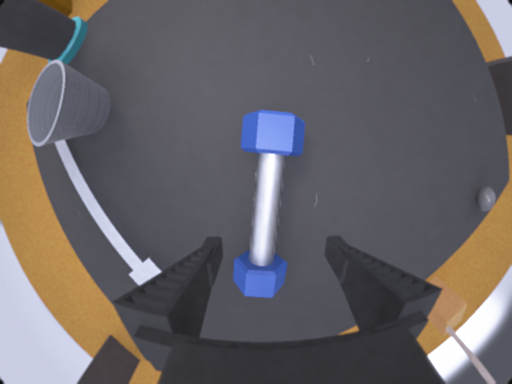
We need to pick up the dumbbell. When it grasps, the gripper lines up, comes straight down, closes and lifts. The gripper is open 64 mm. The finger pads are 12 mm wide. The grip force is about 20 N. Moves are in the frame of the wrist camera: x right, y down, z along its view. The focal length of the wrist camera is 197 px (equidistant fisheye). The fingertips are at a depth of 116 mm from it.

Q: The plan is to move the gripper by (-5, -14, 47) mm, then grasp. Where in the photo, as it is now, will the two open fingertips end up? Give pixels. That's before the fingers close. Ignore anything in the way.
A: (226, 215) and (301, 215)

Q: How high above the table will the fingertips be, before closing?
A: 33 mm

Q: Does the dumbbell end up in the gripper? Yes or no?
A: No

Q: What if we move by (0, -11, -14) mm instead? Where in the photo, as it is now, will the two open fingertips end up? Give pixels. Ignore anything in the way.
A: (217, 234) and (334, 233)

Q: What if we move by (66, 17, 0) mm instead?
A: (325, 269) and (400, 259)

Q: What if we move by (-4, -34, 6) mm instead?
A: (217, 192) and (318, 192)

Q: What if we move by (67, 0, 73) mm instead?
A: (303, 226) and (359, 224)

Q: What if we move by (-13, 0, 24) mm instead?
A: (210, 237) and (297, 238)

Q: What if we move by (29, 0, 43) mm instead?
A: (266, 233) and (339, 231)

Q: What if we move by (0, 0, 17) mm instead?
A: (226, 240) and (317, 240)

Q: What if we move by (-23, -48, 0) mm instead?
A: (185, 170) and (290, 169)
